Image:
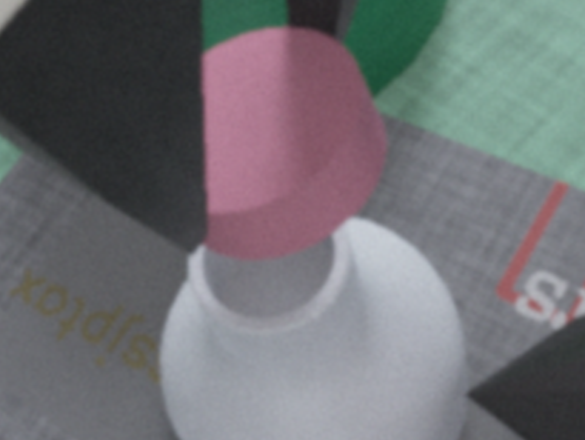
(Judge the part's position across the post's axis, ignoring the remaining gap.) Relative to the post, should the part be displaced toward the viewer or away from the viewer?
Toward the viewer
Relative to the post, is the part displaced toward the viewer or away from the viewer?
Away from the viewer
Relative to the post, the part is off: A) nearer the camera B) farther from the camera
B
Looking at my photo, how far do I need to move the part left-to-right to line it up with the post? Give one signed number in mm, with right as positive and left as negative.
-6.7 mm
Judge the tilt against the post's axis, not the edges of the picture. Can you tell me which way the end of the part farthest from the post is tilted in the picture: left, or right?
Left
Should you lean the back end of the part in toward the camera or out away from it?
toward
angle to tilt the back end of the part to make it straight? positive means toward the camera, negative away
+8°
